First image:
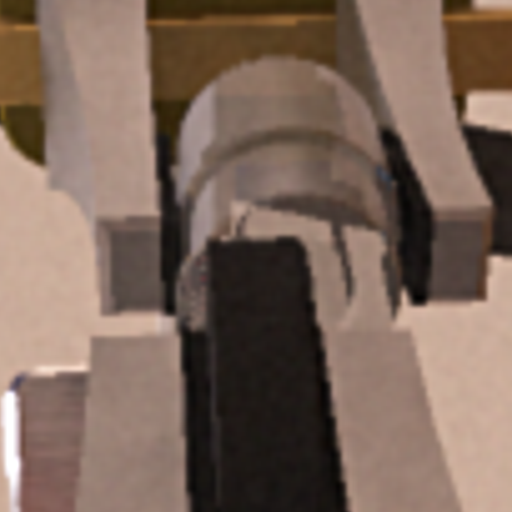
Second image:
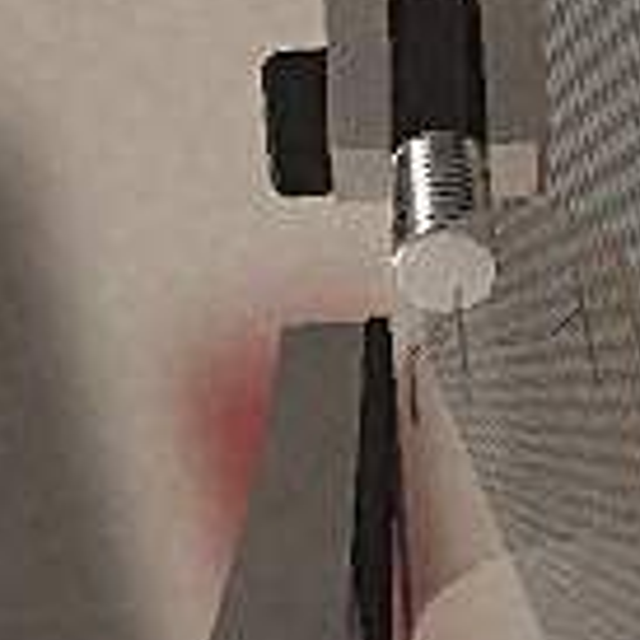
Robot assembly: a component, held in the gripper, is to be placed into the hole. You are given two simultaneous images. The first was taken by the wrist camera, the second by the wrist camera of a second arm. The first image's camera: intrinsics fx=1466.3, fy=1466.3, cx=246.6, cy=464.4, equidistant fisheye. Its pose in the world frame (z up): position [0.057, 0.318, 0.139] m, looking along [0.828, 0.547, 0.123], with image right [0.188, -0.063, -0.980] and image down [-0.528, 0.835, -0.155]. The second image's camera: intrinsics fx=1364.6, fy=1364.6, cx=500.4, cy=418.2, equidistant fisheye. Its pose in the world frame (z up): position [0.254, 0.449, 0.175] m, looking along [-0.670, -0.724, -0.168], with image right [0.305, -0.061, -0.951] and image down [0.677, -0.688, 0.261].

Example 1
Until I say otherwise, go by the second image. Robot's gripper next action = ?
Move the component 0.59 cm to the right and 0.43 cm toward the viewer. Then push it straight in.
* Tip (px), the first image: [235, 287]
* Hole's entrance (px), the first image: [296, 293]
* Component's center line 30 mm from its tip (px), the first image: [261, 495]
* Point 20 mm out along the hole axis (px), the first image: [310, 410]
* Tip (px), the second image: [445, 274]
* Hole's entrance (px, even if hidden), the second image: [517, 290]
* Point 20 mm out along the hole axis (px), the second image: [494, 152]
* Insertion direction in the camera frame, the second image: [0.09, 0.72, -0.69]
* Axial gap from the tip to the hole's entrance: 0.84 cm
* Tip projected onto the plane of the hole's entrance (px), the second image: [451, 337]
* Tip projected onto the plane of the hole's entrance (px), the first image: [233, 244]
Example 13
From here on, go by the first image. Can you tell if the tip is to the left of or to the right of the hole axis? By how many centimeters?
Left, 0.51 cm
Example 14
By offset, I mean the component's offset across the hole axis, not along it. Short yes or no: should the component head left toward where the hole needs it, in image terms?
No
